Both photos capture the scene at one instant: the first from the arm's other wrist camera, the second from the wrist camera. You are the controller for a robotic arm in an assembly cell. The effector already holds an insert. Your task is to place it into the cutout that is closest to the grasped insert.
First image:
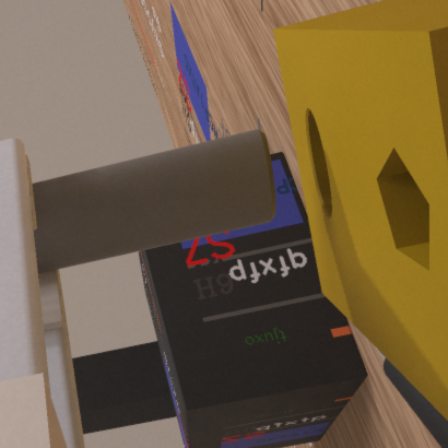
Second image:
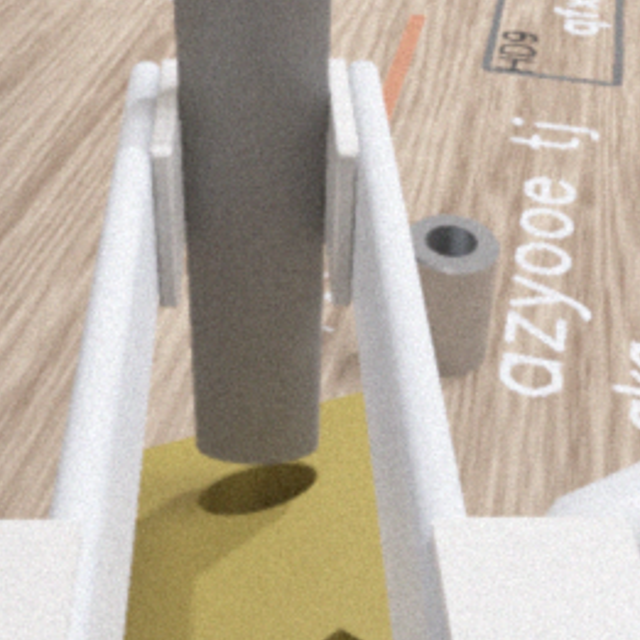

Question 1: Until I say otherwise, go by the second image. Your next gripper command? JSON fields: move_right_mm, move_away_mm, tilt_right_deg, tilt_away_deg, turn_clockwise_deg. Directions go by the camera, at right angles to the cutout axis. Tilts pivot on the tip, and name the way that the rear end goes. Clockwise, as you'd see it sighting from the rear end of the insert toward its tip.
{"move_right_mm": 0.0, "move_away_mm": -0.1, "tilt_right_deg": 0, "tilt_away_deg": 0, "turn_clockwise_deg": -19}
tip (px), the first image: (269, 175)
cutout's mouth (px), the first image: (318, 164)
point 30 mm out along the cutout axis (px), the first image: (148, 203)
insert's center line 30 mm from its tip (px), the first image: (102, 214)
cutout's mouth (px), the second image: (258, 487)
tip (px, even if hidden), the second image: (257, 448)
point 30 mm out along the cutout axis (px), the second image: (256, 343)
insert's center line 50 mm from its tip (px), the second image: (254, 179)
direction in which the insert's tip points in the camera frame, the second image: [0.01, 0.86, 0.51]
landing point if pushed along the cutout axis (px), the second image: (257, 486)
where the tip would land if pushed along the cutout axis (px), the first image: (318, 164)
